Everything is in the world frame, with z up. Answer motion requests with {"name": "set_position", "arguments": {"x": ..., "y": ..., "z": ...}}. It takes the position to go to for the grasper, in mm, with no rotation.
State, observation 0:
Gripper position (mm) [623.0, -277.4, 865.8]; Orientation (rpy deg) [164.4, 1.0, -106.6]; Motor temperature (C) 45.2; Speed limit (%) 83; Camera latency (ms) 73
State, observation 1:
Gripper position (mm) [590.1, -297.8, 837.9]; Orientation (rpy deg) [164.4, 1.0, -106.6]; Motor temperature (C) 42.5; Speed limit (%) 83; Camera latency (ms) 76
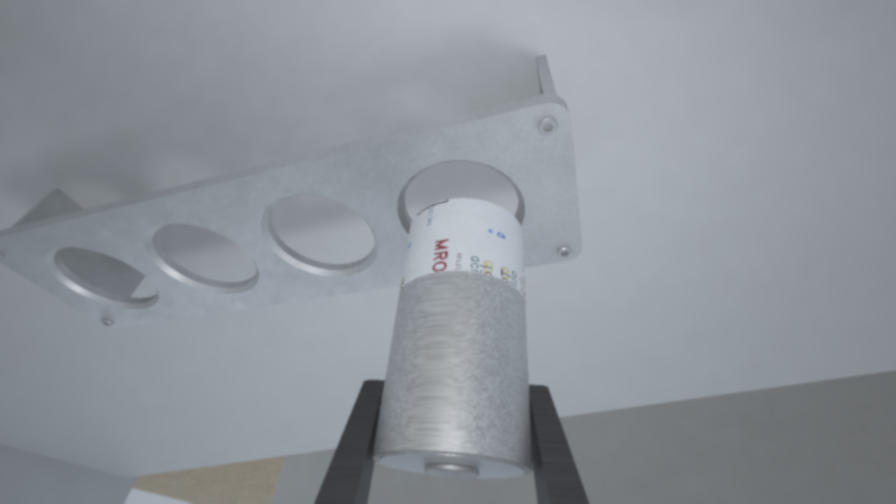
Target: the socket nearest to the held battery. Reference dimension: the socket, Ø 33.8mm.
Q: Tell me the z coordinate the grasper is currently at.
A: 837.9
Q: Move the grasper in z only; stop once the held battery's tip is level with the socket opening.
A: {"name": "set_position", "arguments": {"x": 590.1, "y": -297.8, "z": 834.2}}
